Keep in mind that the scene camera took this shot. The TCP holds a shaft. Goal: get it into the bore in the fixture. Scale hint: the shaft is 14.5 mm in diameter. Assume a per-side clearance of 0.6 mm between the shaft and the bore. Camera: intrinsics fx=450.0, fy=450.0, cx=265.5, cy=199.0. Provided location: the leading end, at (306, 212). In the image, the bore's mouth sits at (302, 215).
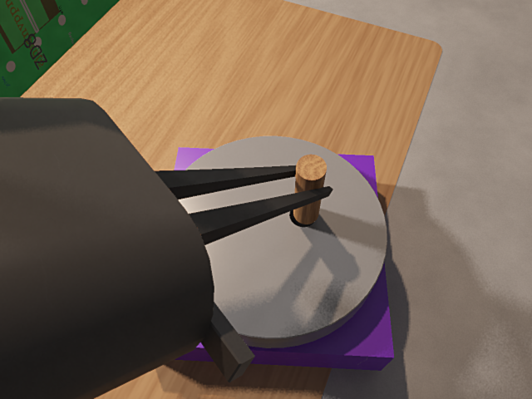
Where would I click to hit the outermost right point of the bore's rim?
(316, 217)
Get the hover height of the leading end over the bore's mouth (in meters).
0.0030
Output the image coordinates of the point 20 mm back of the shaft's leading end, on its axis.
(308, 196)
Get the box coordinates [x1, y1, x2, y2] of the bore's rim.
[289, 203, 316, 227]
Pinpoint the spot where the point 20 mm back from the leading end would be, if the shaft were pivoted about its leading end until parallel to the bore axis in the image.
(309, 193)
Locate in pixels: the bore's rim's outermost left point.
(289, 213)
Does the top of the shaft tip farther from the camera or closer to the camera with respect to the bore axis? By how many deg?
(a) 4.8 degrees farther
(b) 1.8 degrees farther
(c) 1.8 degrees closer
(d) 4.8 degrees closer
d
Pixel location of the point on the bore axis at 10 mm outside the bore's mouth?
(304, 206)
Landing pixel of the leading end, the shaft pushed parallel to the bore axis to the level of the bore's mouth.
(305, 215)
